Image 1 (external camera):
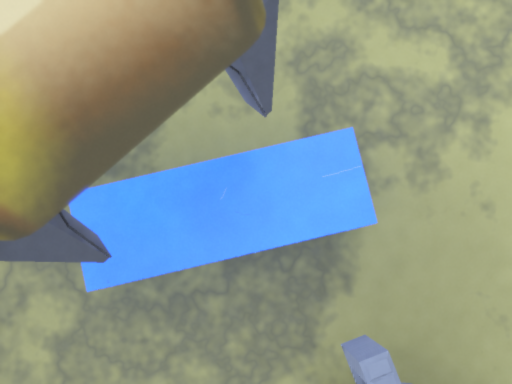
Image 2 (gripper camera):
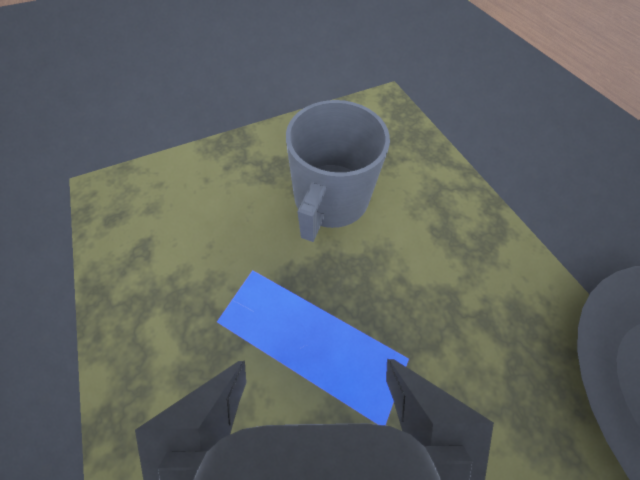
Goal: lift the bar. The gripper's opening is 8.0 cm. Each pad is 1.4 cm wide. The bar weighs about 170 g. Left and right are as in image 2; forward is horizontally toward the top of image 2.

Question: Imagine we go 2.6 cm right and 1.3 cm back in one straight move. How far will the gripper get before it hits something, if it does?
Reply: All the way
